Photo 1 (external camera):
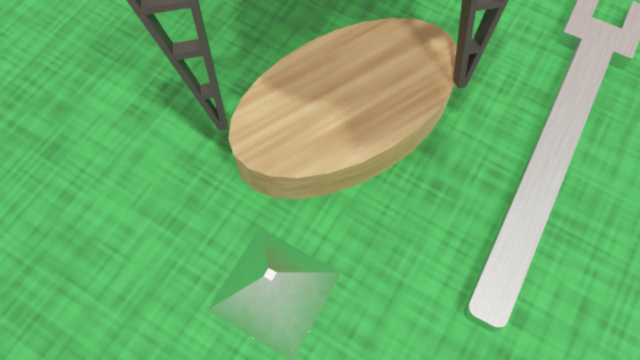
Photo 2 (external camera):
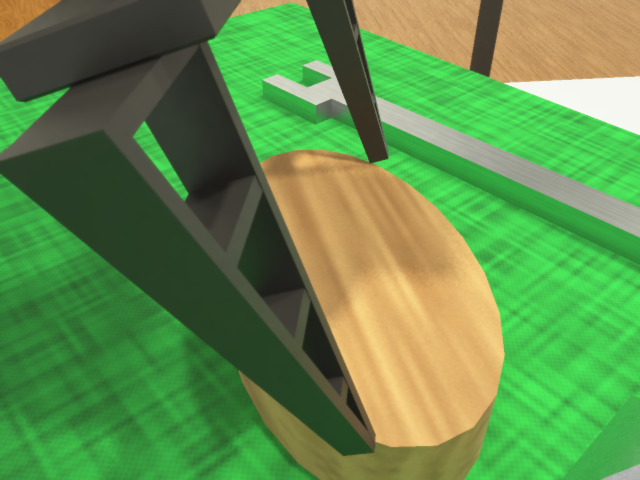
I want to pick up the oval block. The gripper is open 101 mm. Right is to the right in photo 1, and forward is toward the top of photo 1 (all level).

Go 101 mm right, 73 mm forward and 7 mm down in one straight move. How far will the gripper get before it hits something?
About 7 mm
